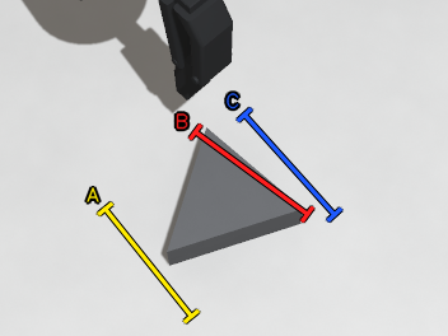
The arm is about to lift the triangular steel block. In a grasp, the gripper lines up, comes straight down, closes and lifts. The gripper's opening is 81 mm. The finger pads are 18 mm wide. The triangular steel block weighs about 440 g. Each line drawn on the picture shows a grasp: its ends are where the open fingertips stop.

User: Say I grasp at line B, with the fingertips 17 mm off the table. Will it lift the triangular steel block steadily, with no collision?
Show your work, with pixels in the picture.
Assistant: Open fingertips: [195, 131] and [307, 214]
Way in: clear.
The fingers overlap it by 5 mm from their tips.
Width at the pads: 72 mm
Once gripped, the pads press on it head-on.
Weight: about 440 g
Center of mass: [225, 202], 20 mm horizontally from the middle of where it's gripped
The pads can hold that.
Answer: Yes.
